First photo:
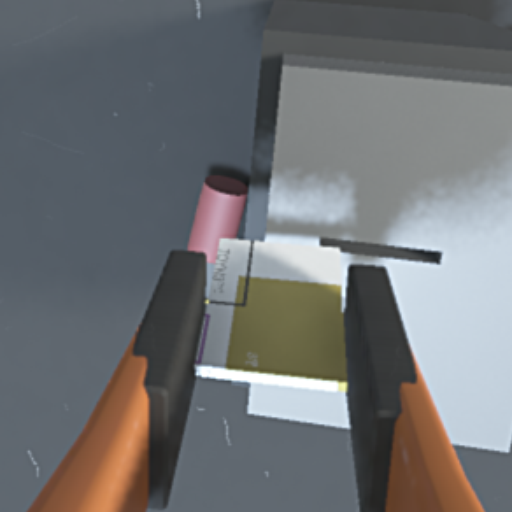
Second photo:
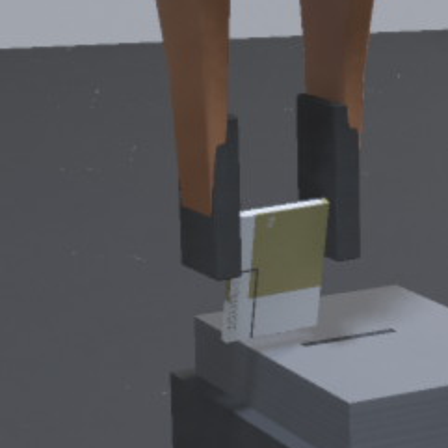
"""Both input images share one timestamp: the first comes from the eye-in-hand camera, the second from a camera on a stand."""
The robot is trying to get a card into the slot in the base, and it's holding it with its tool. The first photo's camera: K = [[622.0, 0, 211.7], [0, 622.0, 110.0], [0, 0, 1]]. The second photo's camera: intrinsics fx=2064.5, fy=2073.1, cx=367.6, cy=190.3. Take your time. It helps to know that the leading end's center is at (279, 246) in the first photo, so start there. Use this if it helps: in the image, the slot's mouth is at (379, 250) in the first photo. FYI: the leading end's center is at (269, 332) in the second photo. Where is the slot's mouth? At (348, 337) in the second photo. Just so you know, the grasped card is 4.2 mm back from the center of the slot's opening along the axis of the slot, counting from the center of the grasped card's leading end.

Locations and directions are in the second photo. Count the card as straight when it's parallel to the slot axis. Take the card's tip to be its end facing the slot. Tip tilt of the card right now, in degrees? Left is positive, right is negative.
+6°
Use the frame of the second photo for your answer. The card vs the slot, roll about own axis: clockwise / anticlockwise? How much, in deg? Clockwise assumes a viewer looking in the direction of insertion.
Anticlockwise, 3°
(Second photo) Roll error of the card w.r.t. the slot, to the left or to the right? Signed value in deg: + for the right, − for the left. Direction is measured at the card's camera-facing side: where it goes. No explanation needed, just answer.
3
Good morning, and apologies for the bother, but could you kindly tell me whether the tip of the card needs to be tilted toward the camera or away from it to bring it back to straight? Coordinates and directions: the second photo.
Toward
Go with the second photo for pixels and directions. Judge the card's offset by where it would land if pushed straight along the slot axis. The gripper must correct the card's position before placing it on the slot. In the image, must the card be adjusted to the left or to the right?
To the right
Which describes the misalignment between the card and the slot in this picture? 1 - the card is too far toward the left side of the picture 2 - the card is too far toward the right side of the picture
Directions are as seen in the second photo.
1
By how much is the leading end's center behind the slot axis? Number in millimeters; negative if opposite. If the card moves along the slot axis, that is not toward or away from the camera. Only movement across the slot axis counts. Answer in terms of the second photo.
-9.1
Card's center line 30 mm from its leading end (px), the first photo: (270, 369)
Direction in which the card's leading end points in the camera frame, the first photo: [0.14, -0.47, 0.87]
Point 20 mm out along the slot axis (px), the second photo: (347, 255)
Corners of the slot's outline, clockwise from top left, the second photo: (299, 343), (391, 328), (397, 331), (305, 346)
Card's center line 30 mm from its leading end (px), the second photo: (280, 215)
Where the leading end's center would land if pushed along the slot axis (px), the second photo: (269, 350)
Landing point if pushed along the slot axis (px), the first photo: (279, 237)
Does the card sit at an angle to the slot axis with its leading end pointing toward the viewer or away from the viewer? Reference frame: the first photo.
Toward
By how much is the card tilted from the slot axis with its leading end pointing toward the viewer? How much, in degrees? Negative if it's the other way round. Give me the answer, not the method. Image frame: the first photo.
14
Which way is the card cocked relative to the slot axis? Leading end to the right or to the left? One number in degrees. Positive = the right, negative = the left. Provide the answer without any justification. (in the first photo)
3
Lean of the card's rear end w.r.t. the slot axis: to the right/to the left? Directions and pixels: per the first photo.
Left
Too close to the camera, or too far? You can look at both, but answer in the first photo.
Too close.
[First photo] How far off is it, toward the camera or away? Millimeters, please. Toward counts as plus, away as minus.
+5.0 mm
